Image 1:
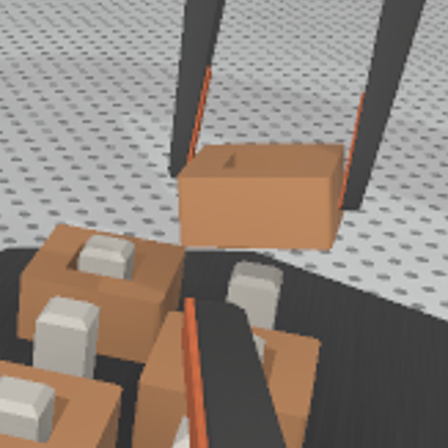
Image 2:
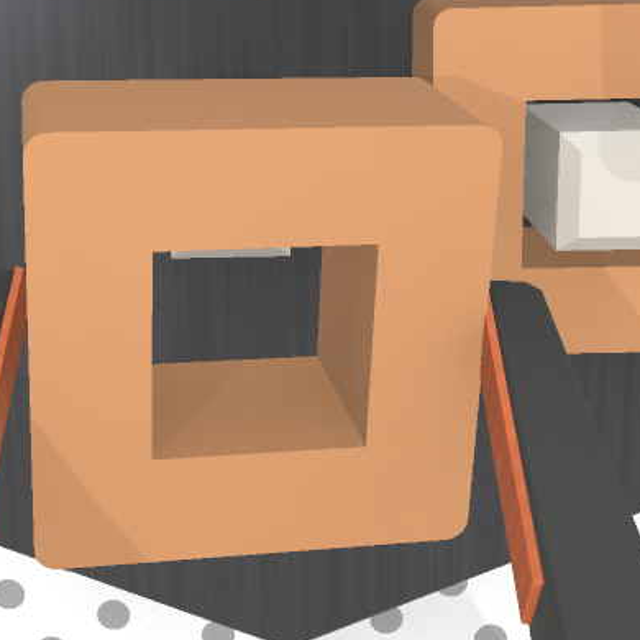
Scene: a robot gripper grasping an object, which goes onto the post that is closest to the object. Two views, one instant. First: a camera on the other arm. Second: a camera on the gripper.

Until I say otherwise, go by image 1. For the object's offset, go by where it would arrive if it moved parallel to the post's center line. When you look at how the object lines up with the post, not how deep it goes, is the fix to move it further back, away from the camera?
No

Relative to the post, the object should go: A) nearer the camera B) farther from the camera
A

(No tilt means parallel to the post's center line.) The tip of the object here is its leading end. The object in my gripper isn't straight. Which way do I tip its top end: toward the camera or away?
Toward the camera.

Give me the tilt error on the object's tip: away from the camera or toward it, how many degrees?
Toward the camera, 6°

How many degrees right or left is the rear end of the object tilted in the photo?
10° left.
